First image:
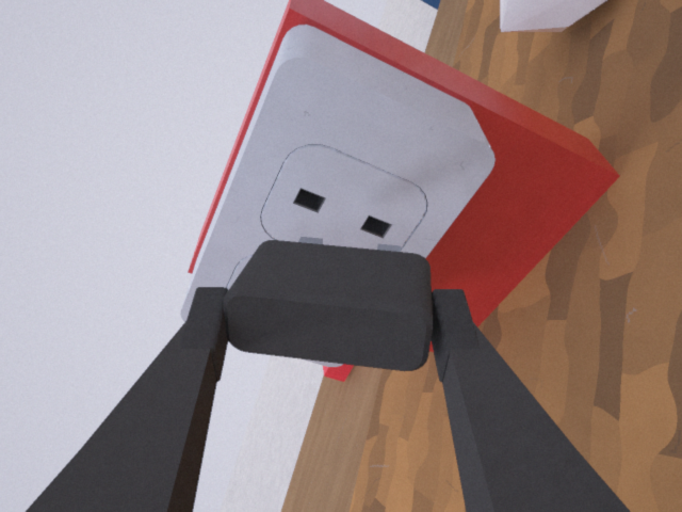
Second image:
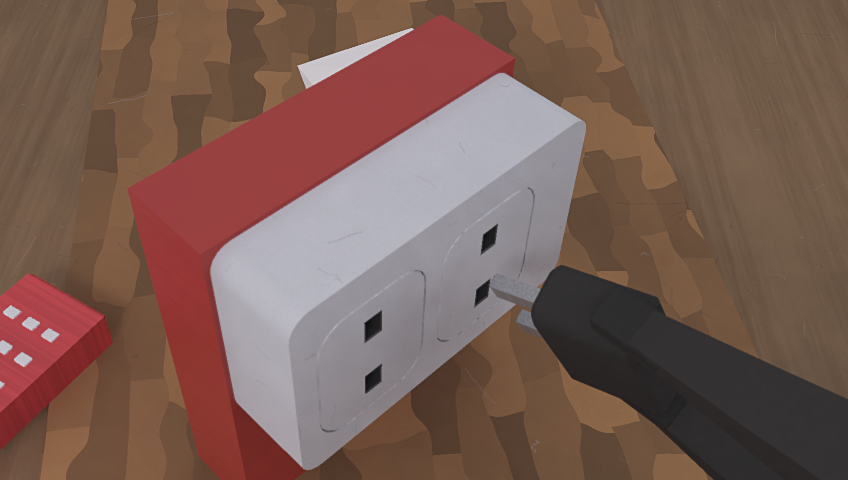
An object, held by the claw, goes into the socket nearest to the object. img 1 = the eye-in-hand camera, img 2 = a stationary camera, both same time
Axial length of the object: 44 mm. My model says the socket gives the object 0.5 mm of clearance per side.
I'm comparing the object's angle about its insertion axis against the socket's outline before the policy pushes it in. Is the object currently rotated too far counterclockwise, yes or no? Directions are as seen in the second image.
Yes.
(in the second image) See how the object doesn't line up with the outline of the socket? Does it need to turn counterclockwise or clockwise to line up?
clockwise
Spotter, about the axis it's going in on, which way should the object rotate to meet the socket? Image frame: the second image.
Clockwise
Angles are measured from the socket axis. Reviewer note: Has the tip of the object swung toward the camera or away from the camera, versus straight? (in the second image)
The tip has swung 7° away from the camera.
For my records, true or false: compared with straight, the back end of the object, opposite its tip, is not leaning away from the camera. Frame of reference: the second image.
True
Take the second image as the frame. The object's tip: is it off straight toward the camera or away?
Away, by 7°.
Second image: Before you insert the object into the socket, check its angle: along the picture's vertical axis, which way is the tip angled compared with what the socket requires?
Down
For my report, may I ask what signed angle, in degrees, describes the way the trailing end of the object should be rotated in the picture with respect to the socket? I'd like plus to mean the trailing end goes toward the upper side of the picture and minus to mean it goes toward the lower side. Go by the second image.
-15°
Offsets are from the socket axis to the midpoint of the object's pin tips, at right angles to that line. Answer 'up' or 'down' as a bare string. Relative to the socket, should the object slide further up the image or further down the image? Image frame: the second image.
up
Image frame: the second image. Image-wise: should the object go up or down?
Up
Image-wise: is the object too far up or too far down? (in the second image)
Too far down
